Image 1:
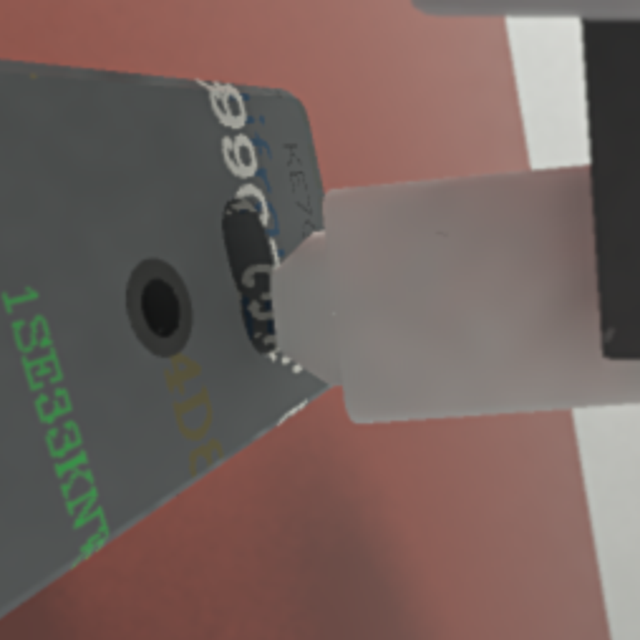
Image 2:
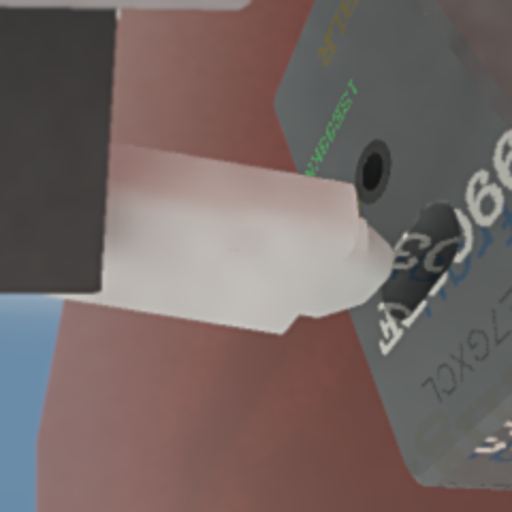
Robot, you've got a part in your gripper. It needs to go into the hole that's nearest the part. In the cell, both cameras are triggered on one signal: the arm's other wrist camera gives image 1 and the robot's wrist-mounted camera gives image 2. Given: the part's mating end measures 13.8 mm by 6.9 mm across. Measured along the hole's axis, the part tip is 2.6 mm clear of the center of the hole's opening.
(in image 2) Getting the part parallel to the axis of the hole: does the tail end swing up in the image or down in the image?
Down
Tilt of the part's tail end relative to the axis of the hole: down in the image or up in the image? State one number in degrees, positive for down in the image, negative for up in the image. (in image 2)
-5
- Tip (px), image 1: [287, 312]
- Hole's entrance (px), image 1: [256, 276]
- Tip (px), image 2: [373, 274]
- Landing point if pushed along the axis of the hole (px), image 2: [396, 276]
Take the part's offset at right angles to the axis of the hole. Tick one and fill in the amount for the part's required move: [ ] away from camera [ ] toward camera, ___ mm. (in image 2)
Toward camera, 3.2 mm
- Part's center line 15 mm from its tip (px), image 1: [449, 298]
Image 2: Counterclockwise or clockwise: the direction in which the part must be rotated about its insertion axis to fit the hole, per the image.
counterclockwise
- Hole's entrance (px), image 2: [415, 263]
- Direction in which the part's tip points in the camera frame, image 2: [0.99, 0.16, 0.04]
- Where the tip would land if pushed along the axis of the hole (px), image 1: [258, 315]
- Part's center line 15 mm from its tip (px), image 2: [232, 251]
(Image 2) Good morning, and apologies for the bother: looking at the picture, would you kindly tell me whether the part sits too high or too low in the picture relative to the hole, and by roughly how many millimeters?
Too low, by 1.5 mm
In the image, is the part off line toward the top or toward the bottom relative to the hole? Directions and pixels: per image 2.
Toward the bottom
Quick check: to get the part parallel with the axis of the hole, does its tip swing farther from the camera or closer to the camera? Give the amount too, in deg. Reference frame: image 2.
5° farther
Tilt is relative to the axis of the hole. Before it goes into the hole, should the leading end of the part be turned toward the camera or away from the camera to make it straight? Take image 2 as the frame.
away
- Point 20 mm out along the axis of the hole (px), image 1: [480, 253]
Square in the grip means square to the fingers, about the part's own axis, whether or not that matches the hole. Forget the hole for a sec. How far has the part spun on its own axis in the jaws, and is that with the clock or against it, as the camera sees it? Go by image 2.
27 degrees with the clock
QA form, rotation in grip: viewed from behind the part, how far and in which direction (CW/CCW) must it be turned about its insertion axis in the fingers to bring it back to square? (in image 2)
27° CCW
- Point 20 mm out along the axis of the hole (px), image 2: [223, 247]
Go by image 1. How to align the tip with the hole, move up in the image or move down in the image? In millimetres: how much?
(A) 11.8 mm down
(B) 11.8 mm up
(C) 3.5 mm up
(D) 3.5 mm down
C
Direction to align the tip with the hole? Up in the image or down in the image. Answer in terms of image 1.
Up
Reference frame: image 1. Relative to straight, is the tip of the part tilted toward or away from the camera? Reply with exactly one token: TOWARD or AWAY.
AWAY
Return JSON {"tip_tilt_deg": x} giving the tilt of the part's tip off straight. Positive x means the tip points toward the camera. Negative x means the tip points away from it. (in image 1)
{"tip_tilt_deg": -7}
